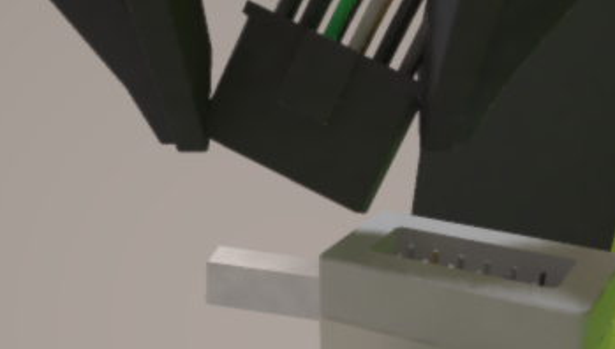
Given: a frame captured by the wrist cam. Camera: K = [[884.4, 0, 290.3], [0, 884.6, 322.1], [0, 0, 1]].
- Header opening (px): [470, 255]
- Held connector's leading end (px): [282, 174]
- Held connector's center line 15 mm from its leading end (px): [325, 84]
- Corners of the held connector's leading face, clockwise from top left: [193, 131], [215, 138], [367, 214], [357, 214]
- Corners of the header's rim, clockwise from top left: [366, 250], [398, 225], [578, 260], [556, 289]
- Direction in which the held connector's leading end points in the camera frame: [-0.44, 0.88, 0.20]
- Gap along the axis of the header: 9 mm
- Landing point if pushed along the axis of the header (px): [283, 228]
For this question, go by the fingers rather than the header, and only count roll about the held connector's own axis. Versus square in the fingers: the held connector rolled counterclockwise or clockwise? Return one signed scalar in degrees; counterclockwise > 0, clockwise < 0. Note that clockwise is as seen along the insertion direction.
-12
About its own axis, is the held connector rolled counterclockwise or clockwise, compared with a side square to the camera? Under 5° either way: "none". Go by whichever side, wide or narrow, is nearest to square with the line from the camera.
Clockwise
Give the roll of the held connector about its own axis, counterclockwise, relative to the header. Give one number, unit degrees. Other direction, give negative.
13
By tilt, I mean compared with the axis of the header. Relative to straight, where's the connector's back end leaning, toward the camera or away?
It's leaning away from the camera.
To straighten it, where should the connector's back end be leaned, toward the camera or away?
It should be leaned toward the camera.
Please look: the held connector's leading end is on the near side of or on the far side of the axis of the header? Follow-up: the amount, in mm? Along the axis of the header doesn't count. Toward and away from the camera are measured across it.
Far side, 9 mm
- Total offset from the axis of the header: 30 mm
